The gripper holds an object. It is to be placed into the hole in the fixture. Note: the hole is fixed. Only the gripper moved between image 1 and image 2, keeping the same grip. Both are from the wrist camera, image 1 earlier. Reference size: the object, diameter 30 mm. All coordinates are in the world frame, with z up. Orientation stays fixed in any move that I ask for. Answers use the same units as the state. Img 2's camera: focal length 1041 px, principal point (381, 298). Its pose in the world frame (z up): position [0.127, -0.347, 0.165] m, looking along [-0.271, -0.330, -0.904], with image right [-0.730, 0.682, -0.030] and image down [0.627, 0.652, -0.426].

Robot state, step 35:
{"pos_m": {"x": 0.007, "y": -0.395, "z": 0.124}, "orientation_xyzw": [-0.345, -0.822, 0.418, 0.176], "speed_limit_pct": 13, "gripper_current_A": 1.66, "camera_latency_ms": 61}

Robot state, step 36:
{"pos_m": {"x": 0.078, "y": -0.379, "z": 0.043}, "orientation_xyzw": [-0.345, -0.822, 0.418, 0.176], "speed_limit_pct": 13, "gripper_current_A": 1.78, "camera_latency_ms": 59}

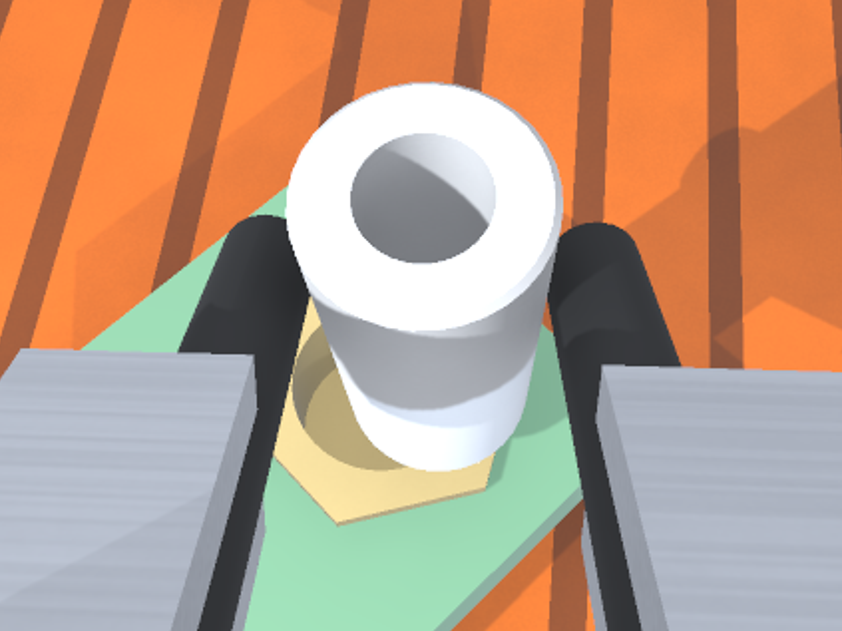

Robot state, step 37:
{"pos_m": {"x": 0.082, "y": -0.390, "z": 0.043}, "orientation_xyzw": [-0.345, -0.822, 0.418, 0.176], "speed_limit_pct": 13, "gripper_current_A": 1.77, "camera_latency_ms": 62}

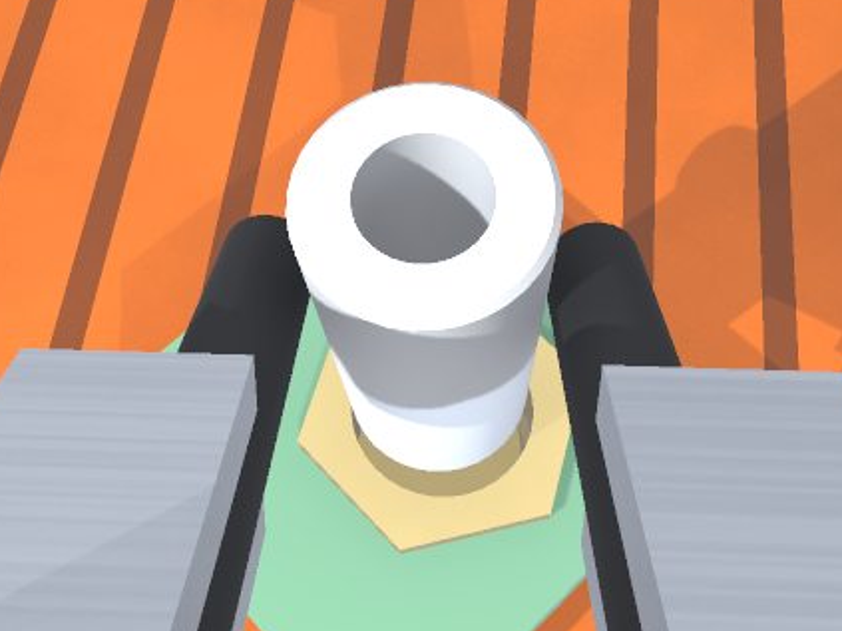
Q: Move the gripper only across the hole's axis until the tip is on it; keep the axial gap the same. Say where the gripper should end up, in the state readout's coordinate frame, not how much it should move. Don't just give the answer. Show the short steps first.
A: Now at {"x": 0.082, "y": -0.390, "z": 0.043}
Move by {"x": 0.000, "y": 0.001, "z": 0.000}
x: 0.082 + 0.000 = 0.082
y: -0.390 + 0.001 = -0.389
z: 0.043 + 0.000 = 0.043
=> {"x": 0.082, "y": -0.389, "z": 0.043}
